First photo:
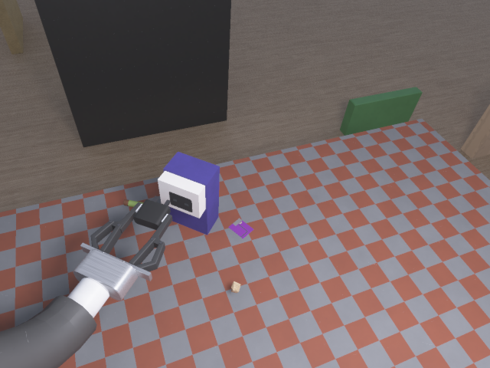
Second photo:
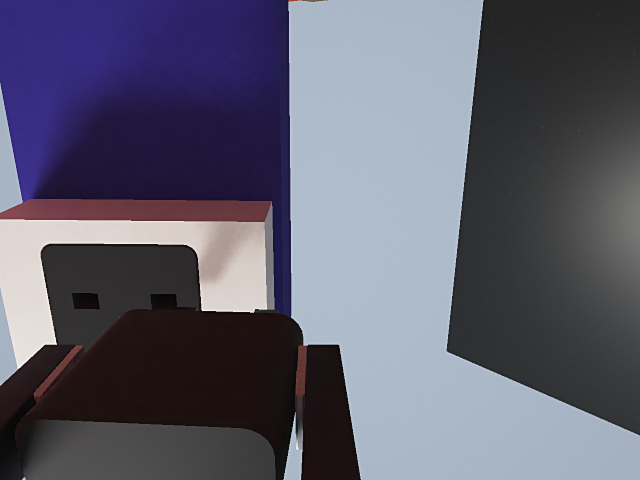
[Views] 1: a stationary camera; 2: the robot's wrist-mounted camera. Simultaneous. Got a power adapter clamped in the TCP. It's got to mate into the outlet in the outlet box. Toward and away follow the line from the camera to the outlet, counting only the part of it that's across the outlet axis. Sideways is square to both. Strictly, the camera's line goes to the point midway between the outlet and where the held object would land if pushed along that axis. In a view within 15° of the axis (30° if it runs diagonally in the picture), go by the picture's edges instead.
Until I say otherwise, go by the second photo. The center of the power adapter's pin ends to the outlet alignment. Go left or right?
Left

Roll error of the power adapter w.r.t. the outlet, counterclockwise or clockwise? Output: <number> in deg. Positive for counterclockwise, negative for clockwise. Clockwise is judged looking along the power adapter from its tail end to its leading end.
1

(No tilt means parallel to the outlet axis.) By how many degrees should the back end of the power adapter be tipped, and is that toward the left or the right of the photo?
3°, toward the right.

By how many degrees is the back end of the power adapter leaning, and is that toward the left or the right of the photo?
3°, toward the left.
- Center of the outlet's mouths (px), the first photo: [180, 202]
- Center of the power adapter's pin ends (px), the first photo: [163, 198]
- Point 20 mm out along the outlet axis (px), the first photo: [174, 210]
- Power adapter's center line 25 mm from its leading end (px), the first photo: [155, 209]
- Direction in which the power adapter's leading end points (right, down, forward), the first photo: [0.33, -0.68, 0.65]
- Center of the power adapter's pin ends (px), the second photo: [227, 314]
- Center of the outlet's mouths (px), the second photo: [124, 301]
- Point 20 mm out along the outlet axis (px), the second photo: [94, 337]
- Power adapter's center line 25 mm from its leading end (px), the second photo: [200, 365]
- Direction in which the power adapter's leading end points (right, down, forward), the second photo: [0.06, -0.31, 0.95]
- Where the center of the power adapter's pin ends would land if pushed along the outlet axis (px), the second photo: [231, 303]
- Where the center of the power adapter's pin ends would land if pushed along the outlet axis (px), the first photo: [165, 196]
